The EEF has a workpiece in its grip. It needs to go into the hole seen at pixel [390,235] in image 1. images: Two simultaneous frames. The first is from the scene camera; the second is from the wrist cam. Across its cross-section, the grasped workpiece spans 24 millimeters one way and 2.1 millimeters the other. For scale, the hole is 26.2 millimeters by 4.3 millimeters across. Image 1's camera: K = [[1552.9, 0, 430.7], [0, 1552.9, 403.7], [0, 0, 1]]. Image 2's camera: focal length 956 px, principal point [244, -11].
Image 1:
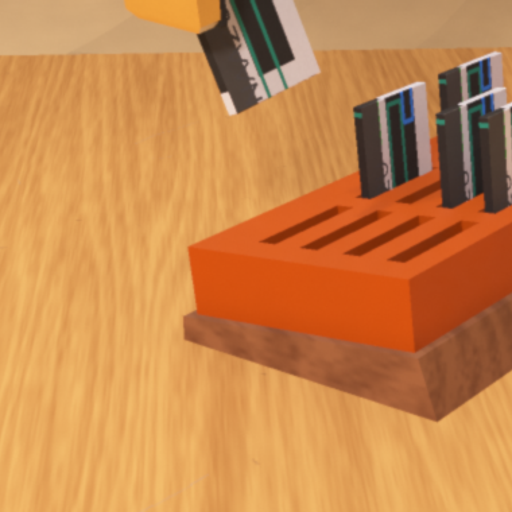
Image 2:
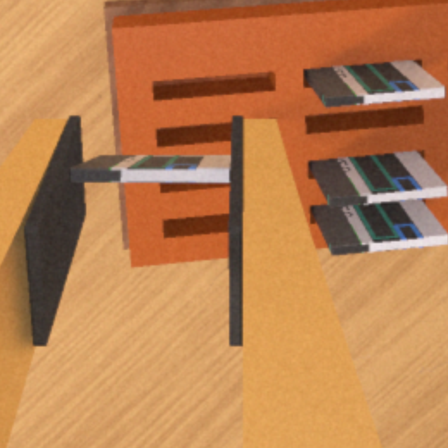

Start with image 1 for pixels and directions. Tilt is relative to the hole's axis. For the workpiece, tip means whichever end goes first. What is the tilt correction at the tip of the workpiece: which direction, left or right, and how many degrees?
Left, 15°
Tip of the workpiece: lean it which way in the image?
Left
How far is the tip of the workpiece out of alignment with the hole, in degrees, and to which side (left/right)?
15 degrees, right
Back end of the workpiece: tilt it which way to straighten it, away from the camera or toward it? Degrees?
Toward the camera, 6°
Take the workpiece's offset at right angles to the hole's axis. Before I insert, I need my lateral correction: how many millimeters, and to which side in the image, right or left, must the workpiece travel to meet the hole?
18.9 mm, right
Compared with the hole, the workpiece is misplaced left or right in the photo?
Left
